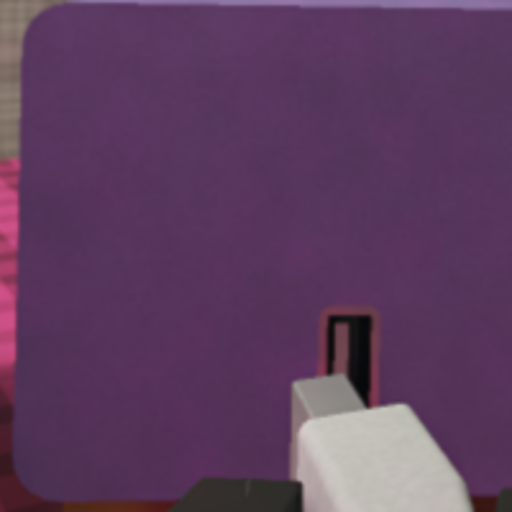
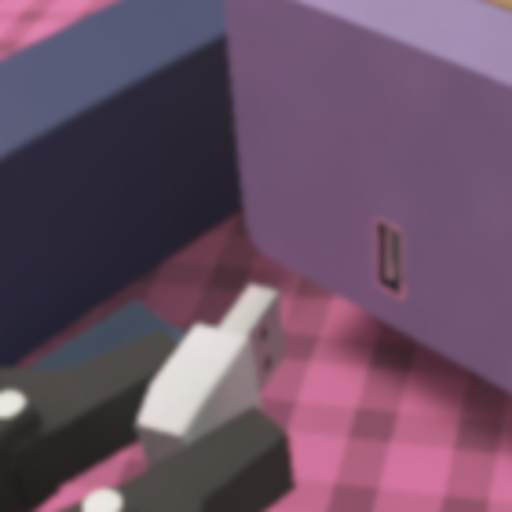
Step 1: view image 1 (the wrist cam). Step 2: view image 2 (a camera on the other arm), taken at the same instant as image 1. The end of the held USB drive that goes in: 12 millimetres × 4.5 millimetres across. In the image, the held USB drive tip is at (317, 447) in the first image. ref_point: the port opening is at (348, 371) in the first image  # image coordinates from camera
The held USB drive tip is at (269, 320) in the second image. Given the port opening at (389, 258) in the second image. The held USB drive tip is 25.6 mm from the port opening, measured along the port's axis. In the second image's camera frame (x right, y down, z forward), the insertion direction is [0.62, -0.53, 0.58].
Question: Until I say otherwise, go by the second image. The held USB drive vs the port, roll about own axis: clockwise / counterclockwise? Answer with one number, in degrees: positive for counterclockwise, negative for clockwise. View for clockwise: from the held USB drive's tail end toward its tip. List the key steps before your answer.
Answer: Across its tip, its midline runs from (255, 317) to (283, 323)
Matched to the port, that would run from (255, 317) to (283, 324)
So it's rolled about 0°
Final answer: 0
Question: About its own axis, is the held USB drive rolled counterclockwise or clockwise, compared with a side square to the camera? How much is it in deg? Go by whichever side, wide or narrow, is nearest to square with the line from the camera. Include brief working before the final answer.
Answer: Across its tip, its midline runs from (255, 317) to (283, 323)
Square to the camera, that would run from (256, 311) to (281, 329)
So it's rolled about 32° counterclockwise
Final answer: Counterclockwise, 32°
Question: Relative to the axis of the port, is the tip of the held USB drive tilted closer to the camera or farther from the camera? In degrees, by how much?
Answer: Farther, 14°
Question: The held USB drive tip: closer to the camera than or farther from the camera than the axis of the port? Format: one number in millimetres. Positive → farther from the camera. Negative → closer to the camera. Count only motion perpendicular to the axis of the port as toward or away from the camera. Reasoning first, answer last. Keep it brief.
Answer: The second image: tip at (269, 320), port at (389, 258)
The first image: tip at (317, 447), port at (348, 371)
Let g be the gap along the axis, d the offset away from the second image's camera, and s the offset downward in the second image
s ≈ -2.4 mm
In the second image it looks 19.2 mm out along the axis: 0.81 g + 0.58 d = 19.2
In the first image it looks 6.2 mm out along the axis: 0.37 g + 0.81 d + 0.44 s = 6.2
Solving: g = 25.7 mm, d = -2.8 mm
Final answer: -2.8
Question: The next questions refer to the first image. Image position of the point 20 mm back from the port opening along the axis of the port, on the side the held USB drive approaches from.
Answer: (322, 459)
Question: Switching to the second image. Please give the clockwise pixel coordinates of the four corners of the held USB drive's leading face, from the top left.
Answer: (250, 284), (279, 290), (287, 355), (259, 349)
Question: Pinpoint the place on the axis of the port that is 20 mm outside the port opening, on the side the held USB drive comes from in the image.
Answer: (297, 321)
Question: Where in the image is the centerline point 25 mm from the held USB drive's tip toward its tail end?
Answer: (187, 438)
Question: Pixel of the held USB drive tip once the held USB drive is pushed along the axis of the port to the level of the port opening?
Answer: (390, 240)
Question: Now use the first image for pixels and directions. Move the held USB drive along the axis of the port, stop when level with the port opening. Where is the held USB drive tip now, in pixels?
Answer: (351, 337)
